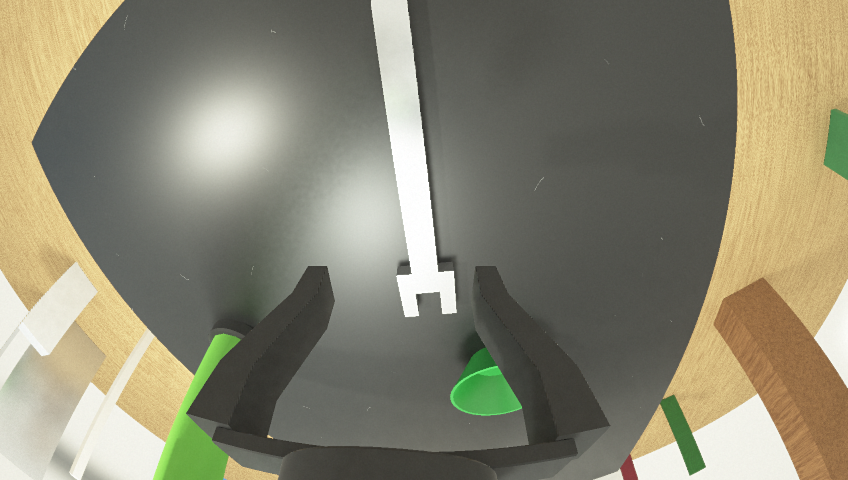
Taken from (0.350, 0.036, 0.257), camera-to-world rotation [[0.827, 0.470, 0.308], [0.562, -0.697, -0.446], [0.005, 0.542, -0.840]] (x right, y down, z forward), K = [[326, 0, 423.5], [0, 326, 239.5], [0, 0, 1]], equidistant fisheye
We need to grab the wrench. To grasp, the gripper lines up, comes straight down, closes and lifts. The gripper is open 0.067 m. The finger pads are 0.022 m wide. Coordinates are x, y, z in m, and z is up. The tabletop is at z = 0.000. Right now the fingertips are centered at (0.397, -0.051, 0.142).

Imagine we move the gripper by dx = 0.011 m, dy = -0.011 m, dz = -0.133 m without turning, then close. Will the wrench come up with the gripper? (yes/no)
yes

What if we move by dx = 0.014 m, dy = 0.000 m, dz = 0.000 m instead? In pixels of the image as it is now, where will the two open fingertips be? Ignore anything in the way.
(357, 297) and (495, 297)

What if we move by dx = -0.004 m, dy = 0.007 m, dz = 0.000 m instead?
(330, 271) and (476, 271)

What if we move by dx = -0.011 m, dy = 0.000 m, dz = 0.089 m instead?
(246, 455) and (476, 473)

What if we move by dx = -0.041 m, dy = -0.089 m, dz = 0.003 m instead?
(223, 341) and (318, 351)

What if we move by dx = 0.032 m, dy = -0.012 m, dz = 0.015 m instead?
(374, 348) and (510, 346)

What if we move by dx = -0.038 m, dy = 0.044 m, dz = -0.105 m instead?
(348, 116) and (447, 114)

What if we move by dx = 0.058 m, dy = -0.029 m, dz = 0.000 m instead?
(402, 358) and (515, 355)
